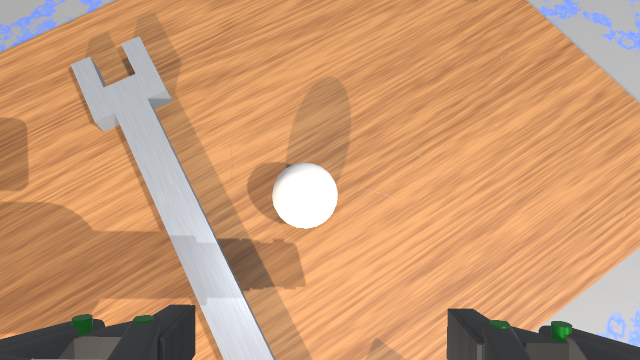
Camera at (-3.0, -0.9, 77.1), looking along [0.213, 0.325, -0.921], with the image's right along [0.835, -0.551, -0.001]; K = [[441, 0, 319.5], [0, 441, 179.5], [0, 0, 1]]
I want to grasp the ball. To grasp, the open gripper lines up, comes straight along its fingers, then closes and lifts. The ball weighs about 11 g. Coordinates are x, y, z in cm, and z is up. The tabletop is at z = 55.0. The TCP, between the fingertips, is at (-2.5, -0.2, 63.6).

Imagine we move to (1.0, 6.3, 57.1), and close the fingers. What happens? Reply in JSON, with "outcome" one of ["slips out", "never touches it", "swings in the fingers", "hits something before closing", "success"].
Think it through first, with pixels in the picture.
Open fingertips: (232, 183) and (381, 185)
Their height above the table: 2.1 cm
Way in: clear.
The fingers overlap it by 1.4 cm from their tips.
Width at the pads: 3.1 cm
Once gripped, the pads press on it about 10° from head-on.
Weight: about 11 g
Center of mass: (305, 195)
The pads can hold that.
Answer: {"outcome": "success"}

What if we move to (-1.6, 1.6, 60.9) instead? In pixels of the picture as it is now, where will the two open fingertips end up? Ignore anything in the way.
(214, 280) and (415, 282)

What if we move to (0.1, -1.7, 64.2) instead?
(298, 321) and (558, 325)

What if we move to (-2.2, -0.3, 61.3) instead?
(221, 334) and (437, 337)

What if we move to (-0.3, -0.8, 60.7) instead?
(280, 316) and (485, 319)

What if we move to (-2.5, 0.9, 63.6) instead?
(179, 299) and (423, 302)
